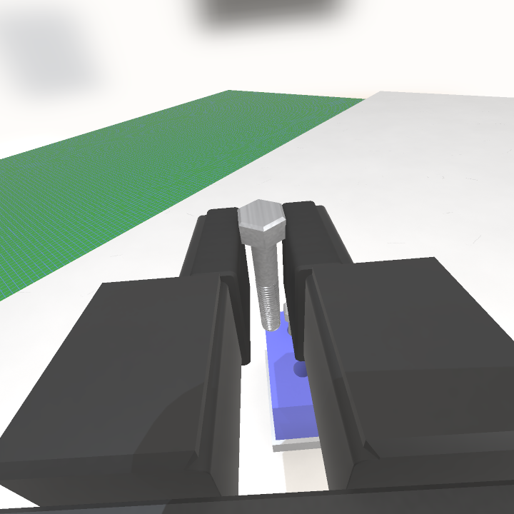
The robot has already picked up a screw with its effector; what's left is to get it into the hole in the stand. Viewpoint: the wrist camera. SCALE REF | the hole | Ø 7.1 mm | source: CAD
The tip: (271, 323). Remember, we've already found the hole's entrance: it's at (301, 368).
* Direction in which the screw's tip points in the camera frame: [0.09, 0.70, 0.71]
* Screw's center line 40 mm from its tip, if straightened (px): (262, 212)
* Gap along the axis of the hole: 38 mm
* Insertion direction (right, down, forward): [0.08, 0.76, 0.65]
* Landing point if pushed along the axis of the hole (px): (275, 380)
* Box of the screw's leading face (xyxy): [261, 315, 280, 331]
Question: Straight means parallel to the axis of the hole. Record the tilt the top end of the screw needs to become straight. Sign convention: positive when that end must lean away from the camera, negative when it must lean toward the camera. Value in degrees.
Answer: 5°
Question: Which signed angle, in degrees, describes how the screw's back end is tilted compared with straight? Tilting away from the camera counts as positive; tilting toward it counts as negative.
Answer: -5°
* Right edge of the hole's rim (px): (310, 369)
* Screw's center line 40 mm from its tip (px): (261, 222)
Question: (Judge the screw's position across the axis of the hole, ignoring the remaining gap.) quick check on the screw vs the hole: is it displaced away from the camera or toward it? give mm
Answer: toward the camera, 5 mm
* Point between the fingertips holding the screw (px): (263, 249)
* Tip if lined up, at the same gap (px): (304, 310)
